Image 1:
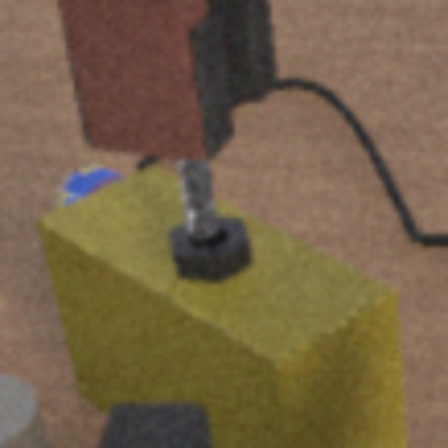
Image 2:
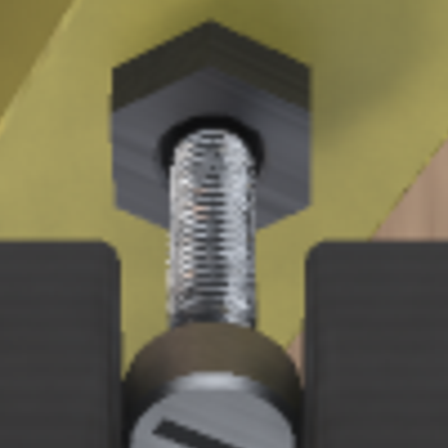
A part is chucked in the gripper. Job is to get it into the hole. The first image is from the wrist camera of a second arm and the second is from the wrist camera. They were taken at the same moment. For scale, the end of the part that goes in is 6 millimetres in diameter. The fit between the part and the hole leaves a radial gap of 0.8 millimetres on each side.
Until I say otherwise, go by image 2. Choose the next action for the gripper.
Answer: Shift the part 1.0 mm farther from the camera. Then guide it straight in.
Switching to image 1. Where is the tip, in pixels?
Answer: (203, 229)
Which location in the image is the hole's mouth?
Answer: (208, 235)
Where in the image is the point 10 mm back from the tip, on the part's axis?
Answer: (196, 182)
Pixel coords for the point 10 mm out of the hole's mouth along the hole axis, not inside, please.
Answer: (201, 189)
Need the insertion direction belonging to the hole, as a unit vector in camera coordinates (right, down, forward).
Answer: [0.02, 0.78, 0.63]
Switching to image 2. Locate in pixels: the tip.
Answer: (212, 161)
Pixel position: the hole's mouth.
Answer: (211, 160)
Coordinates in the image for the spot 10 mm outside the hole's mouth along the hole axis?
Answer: (209, 247)
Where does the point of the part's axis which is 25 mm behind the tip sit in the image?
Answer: (212, 395)
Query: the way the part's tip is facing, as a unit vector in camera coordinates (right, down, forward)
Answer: [0.00, -0.63, 0.78]
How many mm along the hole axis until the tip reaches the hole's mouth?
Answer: 1.3 mm
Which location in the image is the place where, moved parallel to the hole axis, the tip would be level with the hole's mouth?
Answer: (212, 150)
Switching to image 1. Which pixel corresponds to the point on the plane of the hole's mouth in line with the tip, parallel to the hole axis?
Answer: (204, 234)
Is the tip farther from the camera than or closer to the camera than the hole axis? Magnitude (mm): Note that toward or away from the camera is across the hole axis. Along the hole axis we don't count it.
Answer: farther, 0.5 mm
